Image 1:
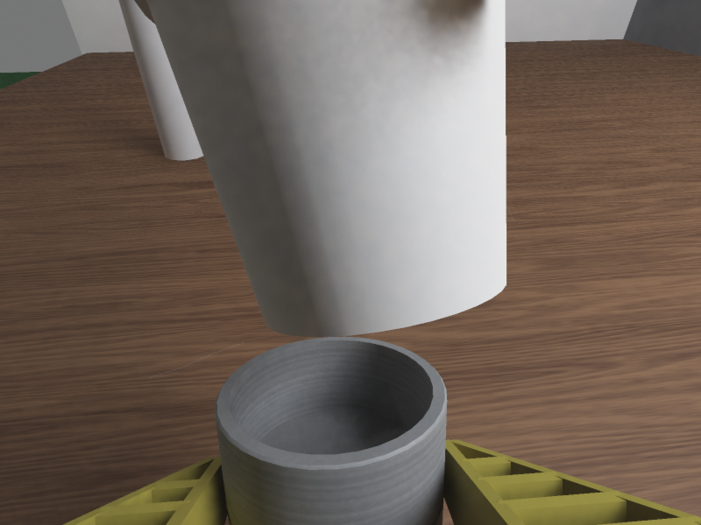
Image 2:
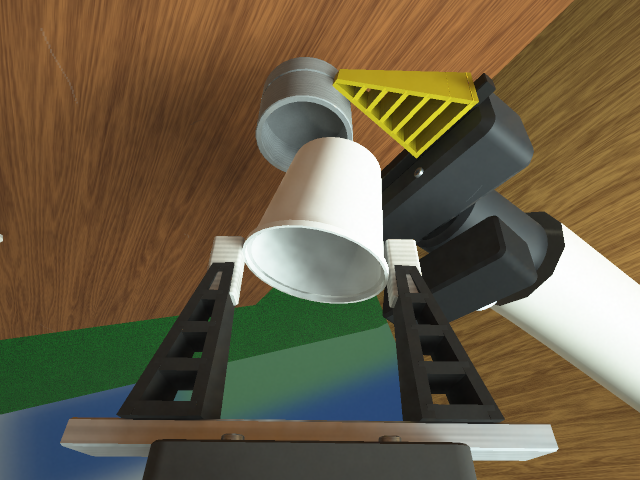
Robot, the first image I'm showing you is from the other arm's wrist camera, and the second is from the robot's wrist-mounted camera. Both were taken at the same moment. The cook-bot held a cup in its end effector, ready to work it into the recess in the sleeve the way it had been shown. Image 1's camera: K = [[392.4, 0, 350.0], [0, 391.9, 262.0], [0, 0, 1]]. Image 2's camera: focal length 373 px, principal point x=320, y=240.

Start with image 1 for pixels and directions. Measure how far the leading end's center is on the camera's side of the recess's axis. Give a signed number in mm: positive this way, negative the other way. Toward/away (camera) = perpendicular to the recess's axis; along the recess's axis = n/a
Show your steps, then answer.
Image 1: leading end at x=382, y=293, recess at x=332, y=383
Image 2: leading end at x=336, y=172, recess at x=304, y=140
Let g be the gap along the axis, d the offset away from image 1's camera, and s the offset to the right in image 1
s ≈ 8.8 mm
In image 1 it looks 12.5 mm out along the axis: 0.86 g + 0.52 d - 0.03 s = 12.5
In image 2 it looks 13.6 mm across the axis (right is positive): -0.84 d + 0.54 s = 13.6
Solving: g = 21.2 mm, d = -10.5 mm
So: 10.5

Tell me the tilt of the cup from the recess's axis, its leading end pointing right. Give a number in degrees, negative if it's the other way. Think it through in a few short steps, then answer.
Leading end at x=382, y=293
30 mm back along its center line: x=344, y=89
If it were straight, that would be at x=380, y=79
The difference has a component of 35.1 px left
At about 7.29 px/mm, that's 35.1 / 7.29 = 4.8 mm
Its tail end leans asin(4.8 / 30) = 9° that way, so its leading end points right
So: 9

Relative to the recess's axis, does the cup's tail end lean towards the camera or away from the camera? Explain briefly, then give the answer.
If it were straight, the cup would be seen about 71° from end-on
It's seen about 77° from end-on
Its tail end leans 77 - 71 = 6° away from the camera, so its leading end points towards the camera
So: away
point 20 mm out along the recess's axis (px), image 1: x=327, y=283
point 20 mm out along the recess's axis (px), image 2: x=302, y=171
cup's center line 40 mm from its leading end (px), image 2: x=317, y=255
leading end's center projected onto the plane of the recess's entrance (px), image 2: x=335, y=139
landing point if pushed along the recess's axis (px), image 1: x=383, y=416

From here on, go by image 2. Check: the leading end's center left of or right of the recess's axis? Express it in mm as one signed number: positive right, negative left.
13.7

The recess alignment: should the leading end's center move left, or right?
left
